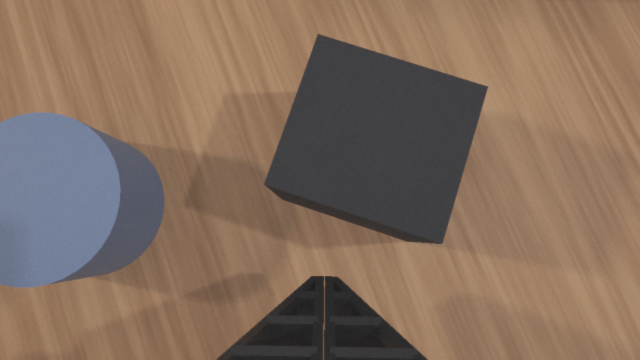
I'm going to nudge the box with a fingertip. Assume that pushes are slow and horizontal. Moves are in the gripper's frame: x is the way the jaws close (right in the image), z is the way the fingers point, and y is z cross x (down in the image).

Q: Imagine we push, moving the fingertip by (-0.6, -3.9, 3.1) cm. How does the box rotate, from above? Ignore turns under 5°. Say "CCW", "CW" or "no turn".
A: CW
